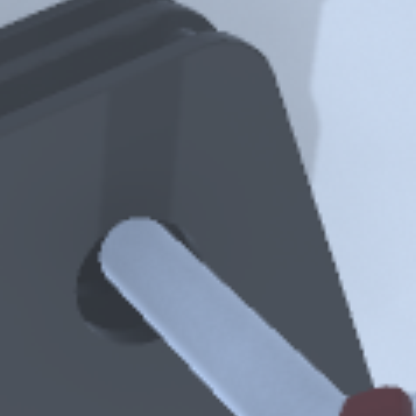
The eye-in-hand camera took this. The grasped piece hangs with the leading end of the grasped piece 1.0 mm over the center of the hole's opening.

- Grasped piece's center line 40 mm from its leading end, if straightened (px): (272, 389)
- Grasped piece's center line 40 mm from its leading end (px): (272, 389)
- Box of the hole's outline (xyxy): [75, 219, 203, 344]
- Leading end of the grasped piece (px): (135, 252)
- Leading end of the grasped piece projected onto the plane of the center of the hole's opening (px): (132, 250)

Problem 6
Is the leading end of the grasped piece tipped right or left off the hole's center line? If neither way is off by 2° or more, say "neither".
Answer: neither

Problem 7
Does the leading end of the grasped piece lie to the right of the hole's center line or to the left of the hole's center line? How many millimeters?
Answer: Left, 0.8 mm

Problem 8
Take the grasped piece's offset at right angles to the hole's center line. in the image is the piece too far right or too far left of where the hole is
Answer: too far left
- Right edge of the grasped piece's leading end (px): (170, 246)

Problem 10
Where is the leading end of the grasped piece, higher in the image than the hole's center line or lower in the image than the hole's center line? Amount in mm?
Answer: Higher, 4.3 mm

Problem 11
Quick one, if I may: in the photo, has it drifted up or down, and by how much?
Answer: Up, 4.3 mm
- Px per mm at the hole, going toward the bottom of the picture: 7.8
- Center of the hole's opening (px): (140, 282)
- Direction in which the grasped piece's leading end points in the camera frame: [-0.47, -0.28, 0.84]
